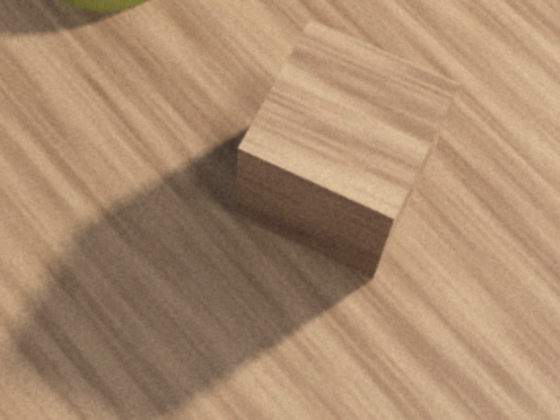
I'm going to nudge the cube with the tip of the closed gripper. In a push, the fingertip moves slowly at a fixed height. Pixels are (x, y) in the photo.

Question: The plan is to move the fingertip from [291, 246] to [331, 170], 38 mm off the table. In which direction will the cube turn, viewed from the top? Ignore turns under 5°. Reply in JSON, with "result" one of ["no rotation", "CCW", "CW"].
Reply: {"result": "no rotation"}
